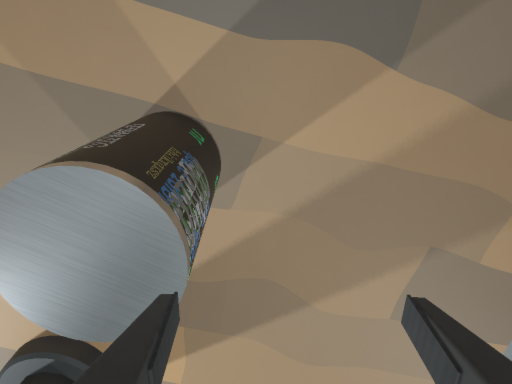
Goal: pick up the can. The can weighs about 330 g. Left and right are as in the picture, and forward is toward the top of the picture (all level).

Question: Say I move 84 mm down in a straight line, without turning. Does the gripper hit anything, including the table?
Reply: Yes
